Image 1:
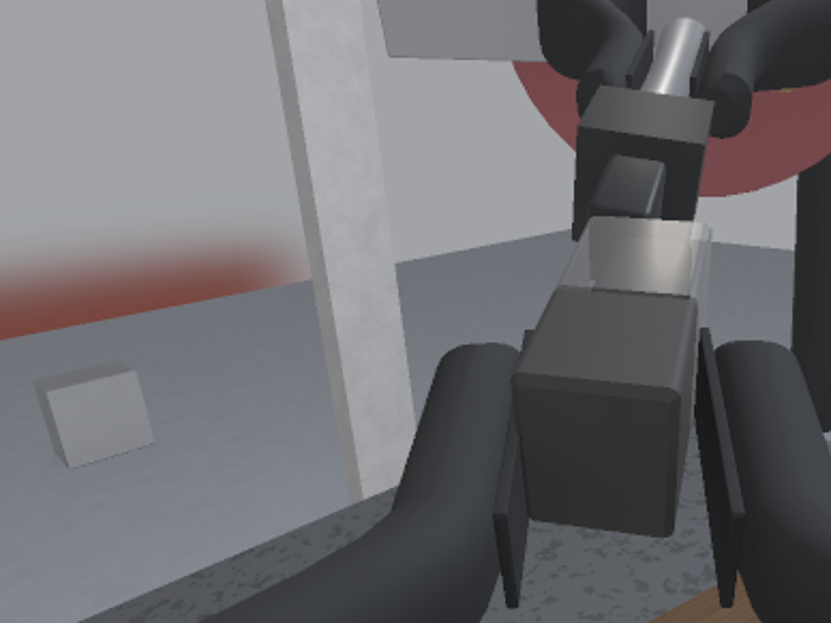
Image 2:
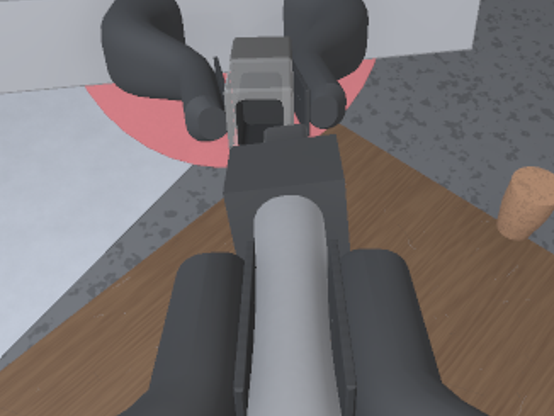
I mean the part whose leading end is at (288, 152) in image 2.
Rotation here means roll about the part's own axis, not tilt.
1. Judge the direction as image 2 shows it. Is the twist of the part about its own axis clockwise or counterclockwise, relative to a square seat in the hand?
Counterclockwise
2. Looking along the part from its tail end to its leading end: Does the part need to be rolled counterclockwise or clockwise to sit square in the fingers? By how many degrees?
Clockwise, 6°
